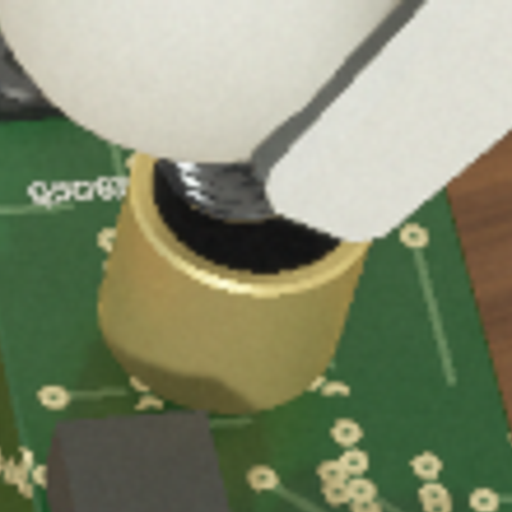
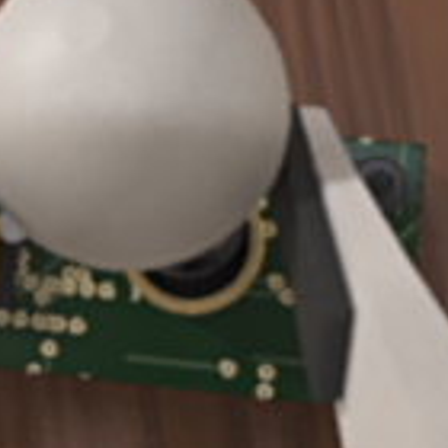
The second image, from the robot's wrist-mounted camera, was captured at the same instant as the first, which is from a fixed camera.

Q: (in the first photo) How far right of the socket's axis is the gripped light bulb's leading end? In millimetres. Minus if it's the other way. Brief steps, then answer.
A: Lower end at [251, 140], socket at [254, 191]
Gap along the axis ≈ 5.3 mm
Pushed straight in, it lands at [236, 193]
Its miss has a component of 16.9 px left
Scale that way ≈ 15.75 px/mm
Offset = 16.9 / 15.75 = 1.1 mm
Answer: -1.1

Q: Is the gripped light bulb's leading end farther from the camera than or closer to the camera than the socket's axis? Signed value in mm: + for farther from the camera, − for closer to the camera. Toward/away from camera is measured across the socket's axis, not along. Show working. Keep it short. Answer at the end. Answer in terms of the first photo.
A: Lower end at [251, 140], socket at [254, 191]
Gap along the axis ≈ 5.3 mm
Pushed straight in, it lands at [236, 193]
Its miss has a component of 6.3 px closer to the camera
Scale that way ≈ 12.21 px/mm
Offset = 6.3 / 12.21 = 0.5 mm
Answer: -0.5

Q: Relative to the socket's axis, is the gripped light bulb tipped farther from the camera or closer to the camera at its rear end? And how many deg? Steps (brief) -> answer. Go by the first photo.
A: Lower end at [251, 140]
10 mm back along its center line: [239, 67]
If it were straight, that would be at [281, 35]
The difference has a component of 34.5 px closer to the camera
At about 12.54 px/mm, that's 34.5 / 12.54 = 2.8 mm
Its rear end leans asin(2.8 / 10) = 16° that way, so its lower end points farther from the camera
Answer: 16° closer

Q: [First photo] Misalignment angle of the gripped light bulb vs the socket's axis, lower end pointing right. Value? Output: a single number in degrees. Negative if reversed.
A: 11
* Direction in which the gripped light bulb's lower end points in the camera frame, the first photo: [0.26, 0.27, 0.93]
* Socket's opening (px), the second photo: [191, 240]
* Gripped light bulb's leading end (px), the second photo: [189, 226]
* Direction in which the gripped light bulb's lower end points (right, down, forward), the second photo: [0.23, 0.41, 0.88]
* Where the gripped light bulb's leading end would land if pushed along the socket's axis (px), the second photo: [191, 229]
